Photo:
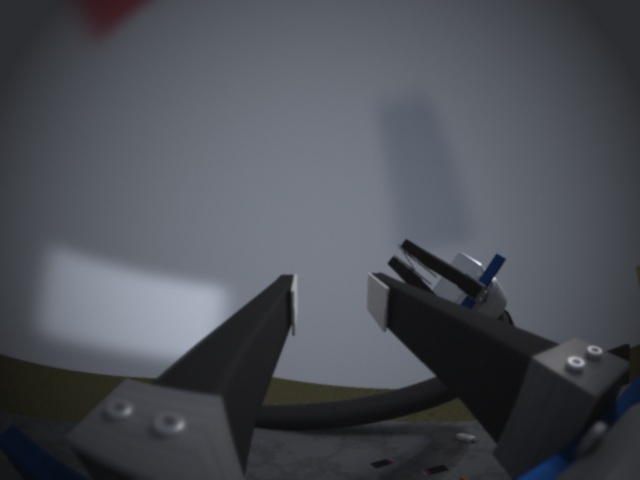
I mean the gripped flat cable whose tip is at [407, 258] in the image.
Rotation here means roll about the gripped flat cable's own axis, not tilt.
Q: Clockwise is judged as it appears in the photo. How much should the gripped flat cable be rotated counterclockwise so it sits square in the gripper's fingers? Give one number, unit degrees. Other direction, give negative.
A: +19.5
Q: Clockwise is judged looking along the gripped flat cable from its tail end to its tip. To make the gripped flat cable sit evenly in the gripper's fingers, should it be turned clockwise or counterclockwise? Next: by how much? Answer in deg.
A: 19.5° clockwise
